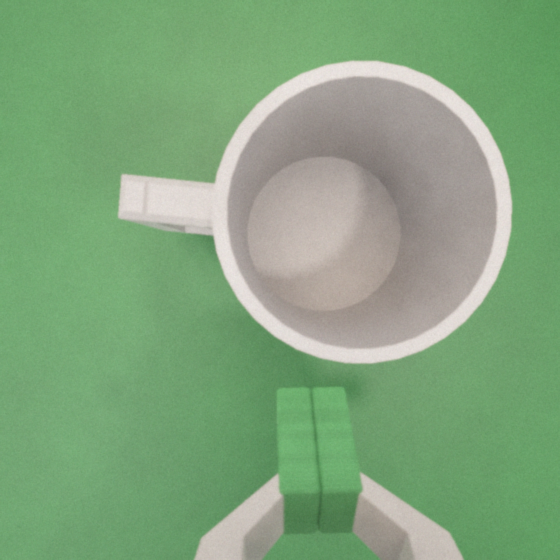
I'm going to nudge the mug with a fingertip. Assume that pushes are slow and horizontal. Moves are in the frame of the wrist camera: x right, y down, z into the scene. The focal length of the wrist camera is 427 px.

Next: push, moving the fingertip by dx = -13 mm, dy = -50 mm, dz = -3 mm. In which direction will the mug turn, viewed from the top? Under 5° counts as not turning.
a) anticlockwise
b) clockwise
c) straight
b
